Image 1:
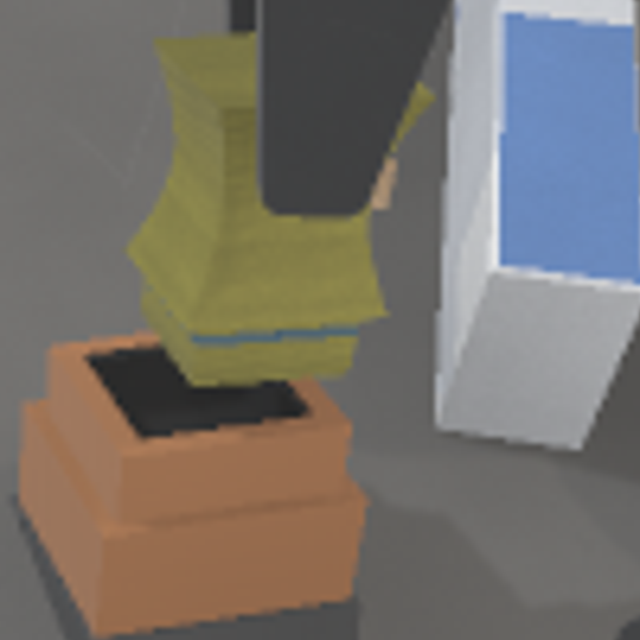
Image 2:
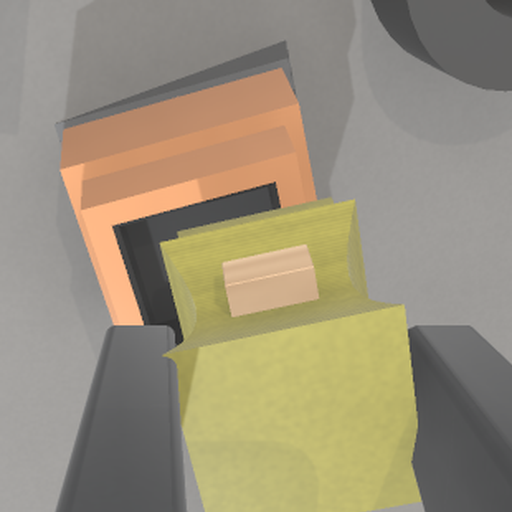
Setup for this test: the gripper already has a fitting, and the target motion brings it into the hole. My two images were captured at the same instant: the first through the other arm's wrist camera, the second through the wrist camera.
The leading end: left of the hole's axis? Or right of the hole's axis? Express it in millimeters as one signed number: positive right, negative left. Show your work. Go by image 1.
Leading end at (241, 346), hole at (195, 383)
Gap along the axis ≈ 7.1 mm
Pushed straight in, it lands at (233, 408)
Its miss has a component of 40.6 px right
Scale that way ≈ 10.0 px/mm
Offset = 40.6 / 10.0 = 4.1 mm
Answer: 4.1
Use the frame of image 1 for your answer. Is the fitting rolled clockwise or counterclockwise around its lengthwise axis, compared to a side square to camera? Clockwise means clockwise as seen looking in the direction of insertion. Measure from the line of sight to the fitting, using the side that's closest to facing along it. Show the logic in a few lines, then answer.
Across its leading end, its midline runs from (167, 351) to (313, 341)
Square to the camera, that would run from (164, 337) to (319, 355)
So it's rolled about 24° counterclockwise
Answer: counterclockwise
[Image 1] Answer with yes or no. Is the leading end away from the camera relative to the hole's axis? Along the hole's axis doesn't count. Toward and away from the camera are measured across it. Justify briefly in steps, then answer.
Image 1: leading end at (241, 346), hole at (195, 383)
Image 2: leading end at (266, 279), hole at (212, 275)
Let g be the gap along the axis, d the offset away from image 1's camera, and s the offset to the right in image 1
s ≈ 4.1 mm
In image 1 it looks 4.0 mm out along the axis: 0.87 g + 0.49 d - 0.01 s = 4.0
In image 2 it looks 5.6 mm across the axis (right is positive): -0.94 d + 0.35 s = 5.6
Solving: g = 7.1 mm, d = -4.4 mm
Answer: no
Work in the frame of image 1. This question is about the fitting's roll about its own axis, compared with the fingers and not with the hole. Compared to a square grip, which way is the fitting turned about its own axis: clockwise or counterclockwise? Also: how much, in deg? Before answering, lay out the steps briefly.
Across its leading end, its midline runs from (167, 351) to (313, 341)
Square in the fingers, that would run from (164, 343) to (318, 349)
So it's rolled about 14° counterclockwise
Answer: 14 degrees counterclockwise
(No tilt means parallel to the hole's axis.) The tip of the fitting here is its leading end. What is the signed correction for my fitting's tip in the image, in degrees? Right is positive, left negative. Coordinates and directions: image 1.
2°
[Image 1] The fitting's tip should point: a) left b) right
b
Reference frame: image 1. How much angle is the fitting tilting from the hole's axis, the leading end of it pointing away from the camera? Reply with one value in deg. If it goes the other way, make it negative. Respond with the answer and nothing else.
-3
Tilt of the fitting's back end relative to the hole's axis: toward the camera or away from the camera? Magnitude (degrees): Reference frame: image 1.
3 degrees away
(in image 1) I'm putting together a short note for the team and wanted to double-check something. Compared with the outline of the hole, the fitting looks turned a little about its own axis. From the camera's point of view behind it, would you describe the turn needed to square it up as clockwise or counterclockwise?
Counterclockwise
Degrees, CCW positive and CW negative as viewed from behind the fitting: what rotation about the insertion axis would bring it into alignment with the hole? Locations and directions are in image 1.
2°
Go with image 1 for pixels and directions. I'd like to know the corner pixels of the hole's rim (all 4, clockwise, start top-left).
(89, 356), (243, 334), (307, 412), (143, 436)
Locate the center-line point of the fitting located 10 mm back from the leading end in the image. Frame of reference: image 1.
(257, 252)
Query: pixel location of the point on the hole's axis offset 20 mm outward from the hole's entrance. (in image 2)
(230, 374)
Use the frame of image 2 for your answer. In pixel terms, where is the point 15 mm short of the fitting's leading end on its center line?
(282, 350)
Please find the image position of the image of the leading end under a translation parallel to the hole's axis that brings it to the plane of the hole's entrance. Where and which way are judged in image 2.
(257, 248)
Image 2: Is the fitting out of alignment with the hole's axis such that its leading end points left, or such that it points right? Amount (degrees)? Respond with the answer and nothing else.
1 degree right
